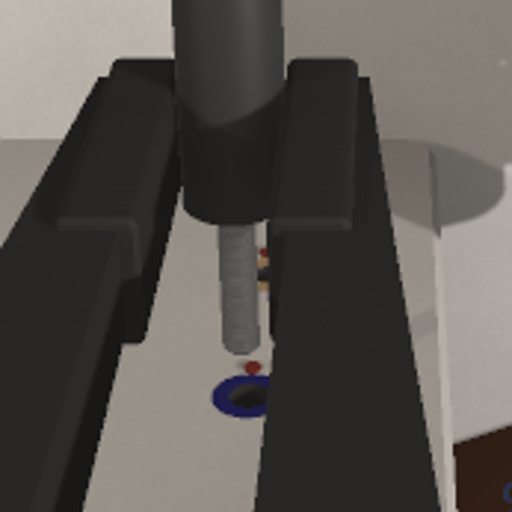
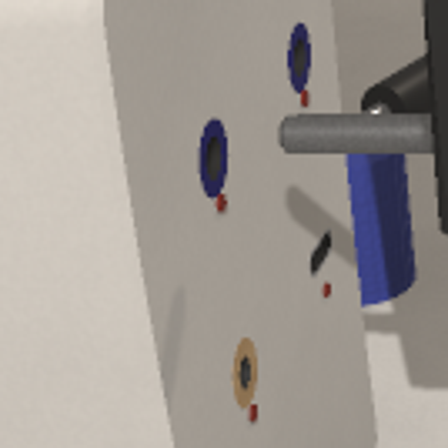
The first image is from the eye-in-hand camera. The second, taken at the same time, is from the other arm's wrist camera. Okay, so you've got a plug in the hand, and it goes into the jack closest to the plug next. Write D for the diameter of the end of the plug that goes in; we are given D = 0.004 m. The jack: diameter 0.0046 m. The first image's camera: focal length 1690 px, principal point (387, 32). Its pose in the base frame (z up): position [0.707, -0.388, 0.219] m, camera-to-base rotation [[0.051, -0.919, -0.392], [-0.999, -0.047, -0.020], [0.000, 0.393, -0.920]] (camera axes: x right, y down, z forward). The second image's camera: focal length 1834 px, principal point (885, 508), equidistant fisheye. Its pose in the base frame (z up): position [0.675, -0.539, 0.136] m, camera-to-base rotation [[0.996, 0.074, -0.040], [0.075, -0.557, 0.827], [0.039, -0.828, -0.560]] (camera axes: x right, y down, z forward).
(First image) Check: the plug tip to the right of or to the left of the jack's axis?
left
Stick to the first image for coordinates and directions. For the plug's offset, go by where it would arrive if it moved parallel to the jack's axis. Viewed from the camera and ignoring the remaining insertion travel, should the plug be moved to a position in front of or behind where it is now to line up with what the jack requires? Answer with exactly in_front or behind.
behind
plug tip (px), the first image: (241, 348)
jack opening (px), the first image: (249, 395)
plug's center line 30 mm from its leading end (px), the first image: (231, 94)
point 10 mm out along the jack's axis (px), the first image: (246, 318)
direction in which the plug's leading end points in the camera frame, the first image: [0.00, 0.92, 0.40]
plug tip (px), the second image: (283, 134)
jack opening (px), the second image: (213, 158)
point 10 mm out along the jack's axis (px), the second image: (304, 158)
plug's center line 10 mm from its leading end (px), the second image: (376, 134)
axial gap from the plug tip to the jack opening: 7.8 mm
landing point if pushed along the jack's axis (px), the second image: (211, 134)
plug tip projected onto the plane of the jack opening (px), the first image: (244, 409)
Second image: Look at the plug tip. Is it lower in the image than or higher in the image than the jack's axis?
higher
